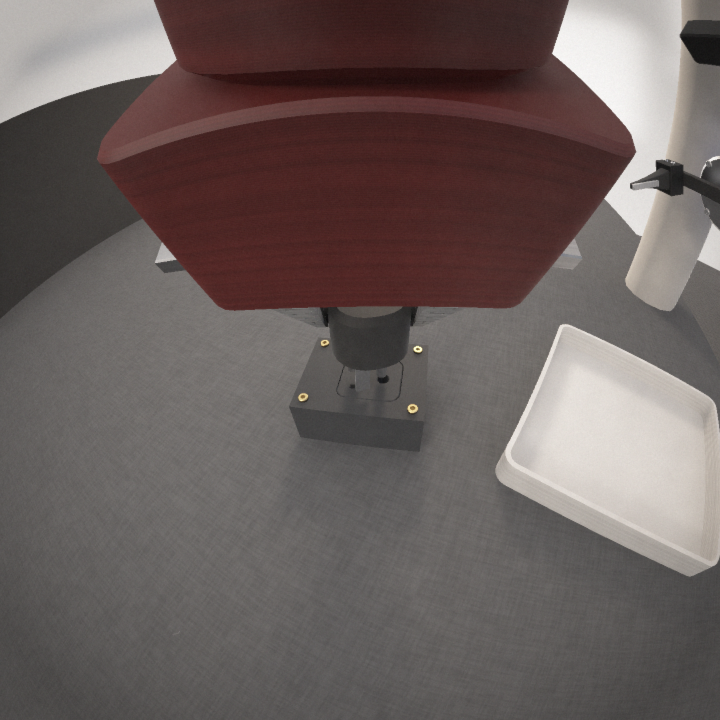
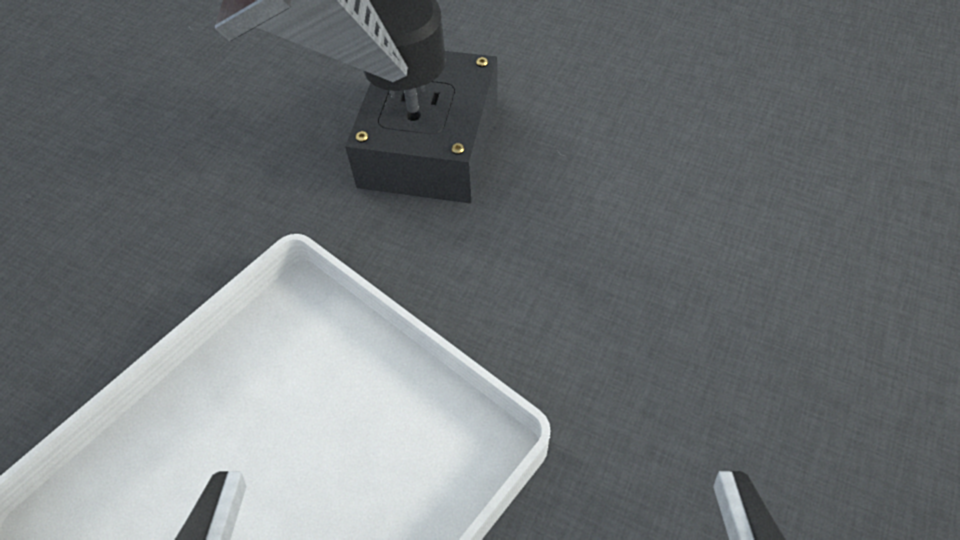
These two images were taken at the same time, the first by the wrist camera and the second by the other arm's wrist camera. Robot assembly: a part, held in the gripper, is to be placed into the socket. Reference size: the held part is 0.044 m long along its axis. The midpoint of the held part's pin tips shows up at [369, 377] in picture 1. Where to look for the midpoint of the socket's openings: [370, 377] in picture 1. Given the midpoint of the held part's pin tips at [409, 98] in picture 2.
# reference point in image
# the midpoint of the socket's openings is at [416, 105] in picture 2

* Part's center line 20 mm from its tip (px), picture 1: [369, 344]
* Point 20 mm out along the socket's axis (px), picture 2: [411, 67]
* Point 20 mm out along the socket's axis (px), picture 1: [368, 346]
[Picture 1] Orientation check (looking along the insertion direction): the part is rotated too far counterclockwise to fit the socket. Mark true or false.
True
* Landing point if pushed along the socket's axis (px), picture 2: [410, 104]
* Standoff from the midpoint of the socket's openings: 3.0 mm
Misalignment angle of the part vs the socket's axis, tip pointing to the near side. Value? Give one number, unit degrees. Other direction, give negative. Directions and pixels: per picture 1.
0
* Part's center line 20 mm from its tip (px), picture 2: [403, 61]
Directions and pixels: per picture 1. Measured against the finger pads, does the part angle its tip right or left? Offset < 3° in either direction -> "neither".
neither
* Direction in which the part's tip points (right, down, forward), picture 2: [0.04, 0.51, 0.86]
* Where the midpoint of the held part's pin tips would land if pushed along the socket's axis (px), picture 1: [369, 381]
